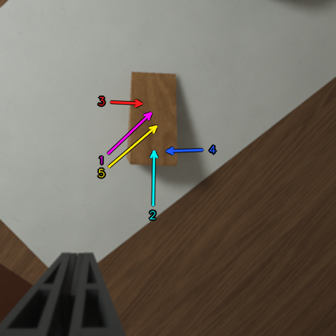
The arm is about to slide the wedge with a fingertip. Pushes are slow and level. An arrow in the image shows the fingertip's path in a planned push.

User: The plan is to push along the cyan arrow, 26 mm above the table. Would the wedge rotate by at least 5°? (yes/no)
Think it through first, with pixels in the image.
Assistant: The push goes from (153, 205) to (154, 151).
In the image, it goes mostly up.
The center of mass is at (151, 130).
The push's line passes through the center of mass.
Pushing up, through the center of mass, slides it with almost no turn.
Answer: no
